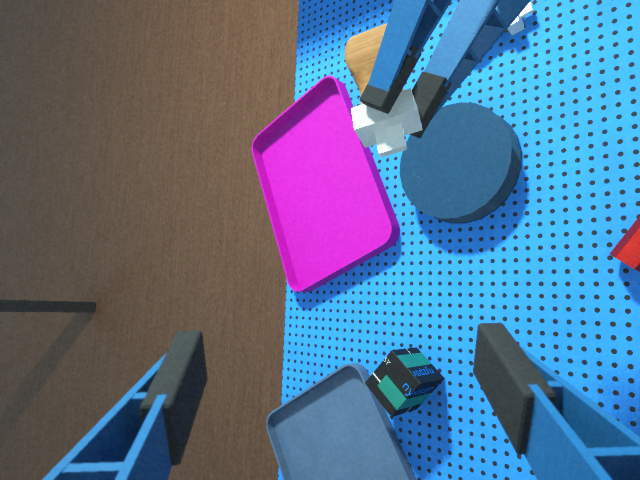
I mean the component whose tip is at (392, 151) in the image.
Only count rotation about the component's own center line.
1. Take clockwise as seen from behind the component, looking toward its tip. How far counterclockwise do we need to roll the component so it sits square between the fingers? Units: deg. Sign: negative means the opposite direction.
-19
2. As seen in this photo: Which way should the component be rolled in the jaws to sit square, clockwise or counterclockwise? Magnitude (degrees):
19 degrees counterclockwise
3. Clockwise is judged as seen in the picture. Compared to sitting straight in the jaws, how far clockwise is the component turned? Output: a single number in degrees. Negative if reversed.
19
